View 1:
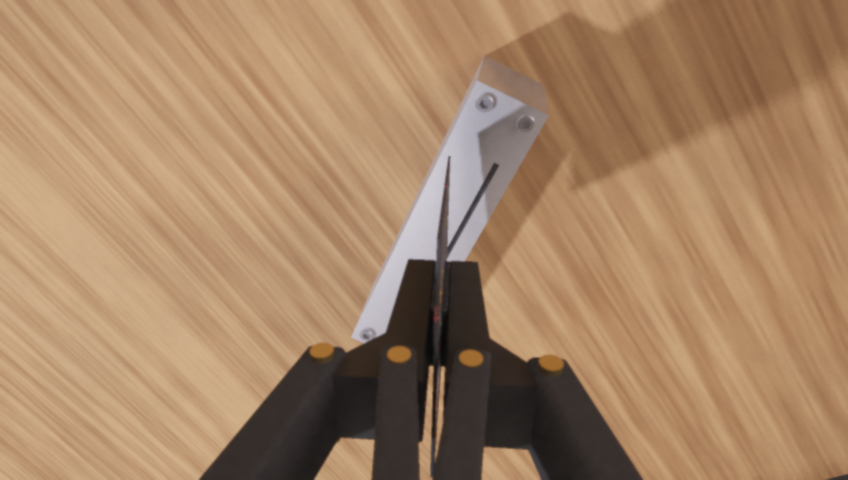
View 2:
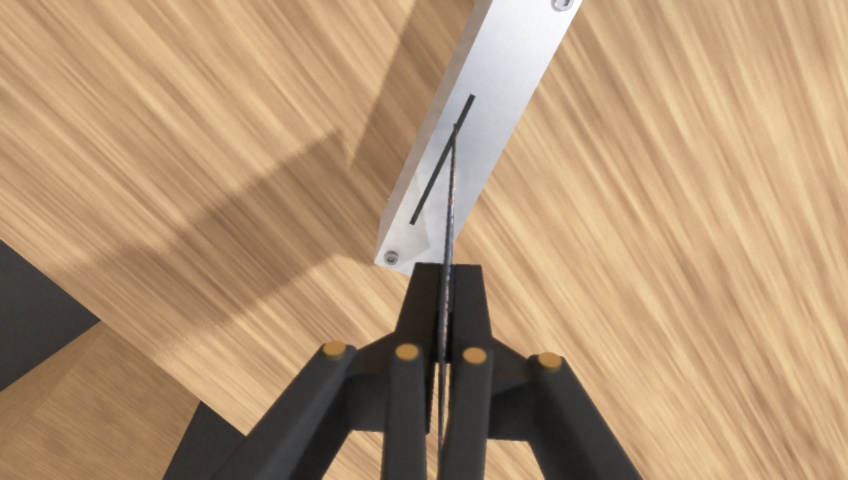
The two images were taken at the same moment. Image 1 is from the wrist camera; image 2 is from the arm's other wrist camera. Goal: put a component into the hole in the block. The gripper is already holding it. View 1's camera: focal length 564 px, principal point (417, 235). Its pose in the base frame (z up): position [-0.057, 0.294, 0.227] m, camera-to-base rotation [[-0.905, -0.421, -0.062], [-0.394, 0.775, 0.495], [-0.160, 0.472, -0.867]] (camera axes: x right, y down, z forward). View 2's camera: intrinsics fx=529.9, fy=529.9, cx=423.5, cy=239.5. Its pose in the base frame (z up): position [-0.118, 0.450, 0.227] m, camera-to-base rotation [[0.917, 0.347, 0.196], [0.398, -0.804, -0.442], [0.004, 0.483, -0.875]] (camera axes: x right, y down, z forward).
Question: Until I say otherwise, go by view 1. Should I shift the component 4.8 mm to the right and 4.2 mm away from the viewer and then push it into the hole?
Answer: No. Swing the component's rear end 3 degrees to the left and 11 degrees away from the viewer, pivoting on its tip. Roll it 24 degrees clockwise, as seen from its rear end. Then make that move, and guide it straight in.
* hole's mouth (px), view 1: (462, 225)
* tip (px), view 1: (446, 234)
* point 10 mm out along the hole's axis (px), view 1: (459, 238)
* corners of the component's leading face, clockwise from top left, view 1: (447, 160), (450, 160), (445, 302), (443, 302)
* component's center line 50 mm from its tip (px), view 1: (441, 293)
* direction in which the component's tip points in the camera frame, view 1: [0.08, -0.31, 0.95]
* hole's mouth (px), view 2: (440, 163)
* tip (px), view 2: (453, 193)
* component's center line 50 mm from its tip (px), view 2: (447, 296)
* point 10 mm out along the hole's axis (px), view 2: (441, 173)
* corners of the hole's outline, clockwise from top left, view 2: (469, 94), (475, 96), (414, 225), (409, 223)
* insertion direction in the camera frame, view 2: [0.00, -0.48, 0.88]
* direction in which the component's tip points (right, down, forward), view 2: [0.08, -0.63, 0.77]
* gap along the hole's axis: 16.4 mm
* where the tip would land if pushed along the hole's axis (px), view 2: (451, 176)
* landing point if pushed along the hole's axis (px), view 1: (451, 213)

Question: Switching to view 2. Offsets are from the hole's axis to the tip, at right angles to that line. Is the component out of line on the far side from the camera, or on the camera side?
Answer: On the far side from the camera, 5.4 mm.

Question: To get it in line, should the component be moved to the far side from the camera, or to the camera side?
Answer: To the camera side, 5.4 mm.

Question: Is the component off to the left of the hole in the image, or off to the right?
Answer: It's off to the right.

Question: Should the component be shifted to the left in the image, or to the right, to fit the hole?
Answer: It should be shifted to the left.
